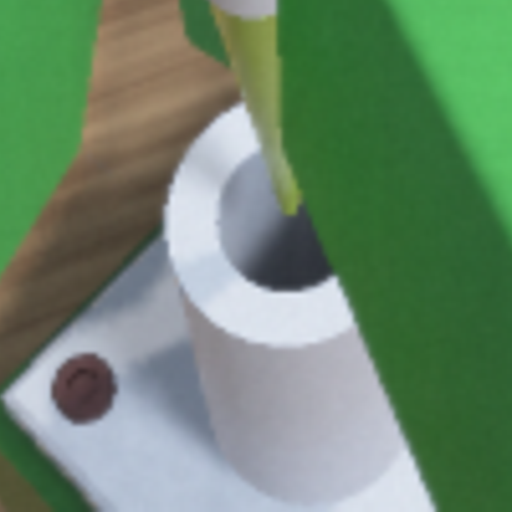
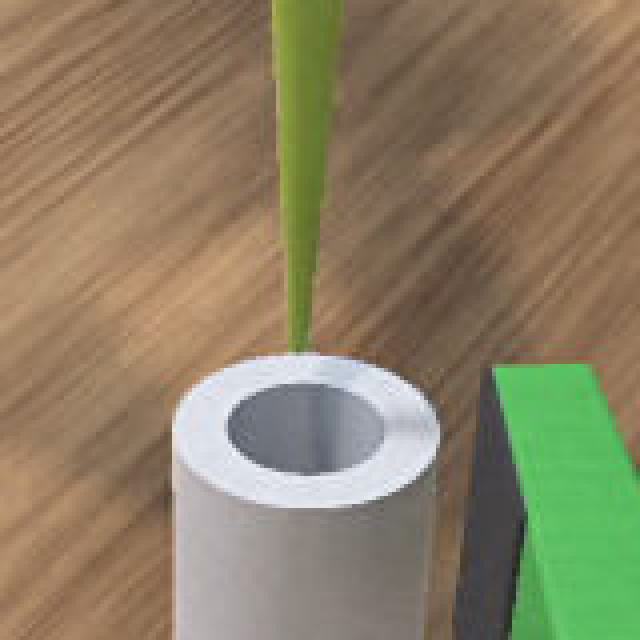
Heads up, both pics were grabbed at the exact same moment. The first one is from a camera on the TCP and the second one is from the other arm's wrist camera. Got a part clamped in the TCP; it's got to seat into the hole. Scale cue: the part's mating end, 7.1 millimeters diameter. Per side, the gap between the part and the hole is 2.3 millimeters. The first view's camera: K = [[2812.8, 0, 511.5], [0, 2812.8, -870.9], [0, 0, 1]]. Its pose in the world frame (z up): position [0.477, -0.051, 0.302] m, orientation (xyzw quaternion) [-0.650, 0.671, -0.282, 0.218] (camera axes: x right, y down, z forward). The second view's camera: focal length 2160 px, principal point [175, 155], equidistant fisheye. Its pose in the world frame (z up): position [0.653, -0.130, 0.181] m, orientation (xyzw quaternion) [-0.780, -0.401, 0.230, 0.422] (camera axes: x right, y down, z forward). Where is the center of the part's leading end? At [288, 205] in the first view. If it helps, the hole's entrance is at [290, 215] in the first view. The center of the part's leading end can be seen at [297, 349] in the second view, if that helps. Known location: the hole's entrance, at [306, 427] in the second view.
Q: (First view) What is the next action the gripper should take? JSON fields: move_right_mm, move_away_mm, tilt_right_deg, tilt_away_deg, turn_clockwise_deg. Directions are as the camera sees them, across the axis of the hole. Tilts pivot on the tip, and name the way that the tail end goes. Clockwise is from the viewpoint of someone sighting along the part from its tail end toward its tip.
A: {"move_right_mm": 0.1, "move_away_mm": 1.2, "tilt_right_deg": 0, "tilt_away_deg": 0, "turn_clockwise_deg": 0}
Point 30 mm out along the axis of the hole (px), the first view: [272, 78]
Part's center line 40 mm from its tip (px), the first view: [262, 7]
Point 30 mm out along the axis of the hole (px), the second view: [317, 51]
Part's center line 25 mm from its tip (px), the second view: [306, 29]
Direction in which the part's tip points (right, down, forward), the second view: [0.00, 0.88, 0.47]
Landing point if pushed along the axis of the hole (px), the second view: [295, 420]
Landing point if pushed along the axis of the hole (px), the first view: [292, 231]

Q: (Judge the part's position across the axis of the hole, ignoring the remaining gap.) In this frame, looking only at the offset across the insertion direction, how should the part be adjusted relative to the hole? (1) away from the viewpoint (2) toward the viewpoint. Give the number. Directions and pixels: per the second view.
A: 2
